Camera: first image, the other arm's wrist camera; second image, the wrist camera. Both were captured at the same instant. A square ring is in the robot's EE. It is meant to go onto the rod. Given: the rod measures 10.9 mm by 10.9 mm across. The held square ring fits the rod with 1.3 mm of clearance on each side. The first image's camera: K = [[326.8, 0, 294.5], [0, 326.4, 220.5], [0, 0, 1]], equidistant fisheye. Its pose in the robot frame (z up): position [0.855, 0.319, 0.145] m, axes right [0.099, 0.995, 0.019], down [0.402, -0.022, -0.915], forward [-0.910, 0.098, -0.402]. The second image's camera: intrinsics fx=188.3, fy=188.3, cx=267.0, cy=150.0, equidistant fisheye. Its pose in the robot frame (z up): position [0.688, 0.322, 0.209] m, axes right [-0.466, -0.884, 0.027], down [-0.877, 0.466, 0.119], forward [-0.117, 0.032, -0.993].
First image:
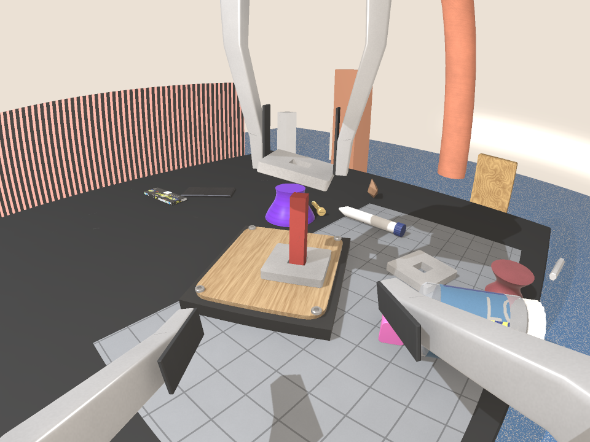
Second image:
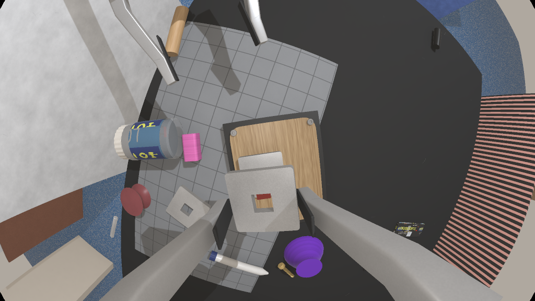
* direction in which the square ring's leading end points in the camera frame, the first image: [-0.22, 0.88, 0.42]
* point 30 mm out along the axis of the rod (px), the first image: [300, 152]
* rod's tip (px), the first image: [299, 195]
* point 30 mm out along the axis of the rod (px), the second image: [263, 208]
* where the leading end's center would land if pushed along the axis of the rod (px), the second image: [264, 191]
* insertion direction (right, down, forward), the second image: [-0.03, -0.12, 0.99]

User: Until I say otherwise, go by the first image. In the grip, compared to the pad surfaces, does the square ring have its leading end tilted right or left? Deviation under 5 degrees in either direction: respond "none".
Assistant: left

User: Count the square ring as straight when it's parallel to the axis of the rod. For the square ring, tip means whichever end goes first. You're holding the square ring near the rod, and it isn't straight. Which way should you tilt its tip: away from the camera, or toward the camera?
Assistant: toward

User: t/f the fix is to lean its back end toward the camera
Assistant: false

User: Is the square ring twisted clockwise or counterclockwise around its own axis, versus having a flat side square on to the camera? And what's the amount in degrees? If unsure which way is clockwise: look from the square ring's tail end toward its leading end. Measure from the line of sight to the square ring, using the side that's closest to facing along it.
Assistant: clockwise, 9 degrees
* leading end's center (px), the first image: [298, 172]
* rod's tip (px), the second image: [263, 192]
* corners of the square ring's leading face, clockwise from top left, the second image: [227, 171], [293, 164], [300, 224], [240, 227]
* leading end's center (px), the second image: [264, 199]

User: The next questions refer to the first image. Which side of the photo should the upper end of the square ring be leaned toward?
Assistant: The left.

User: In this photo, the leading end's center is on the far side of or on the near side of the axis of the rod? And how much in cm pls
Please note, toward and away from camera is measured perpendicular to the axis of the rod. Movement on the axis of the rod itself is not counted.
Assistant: near side, 0.04 cm
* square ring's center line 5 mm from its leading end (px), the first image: [300, 165]
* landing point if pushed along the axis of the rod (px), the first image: [297, 195]

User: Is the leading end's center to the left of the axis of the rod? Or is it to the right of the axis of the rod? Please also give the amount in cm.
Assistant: left, 0.11 cm
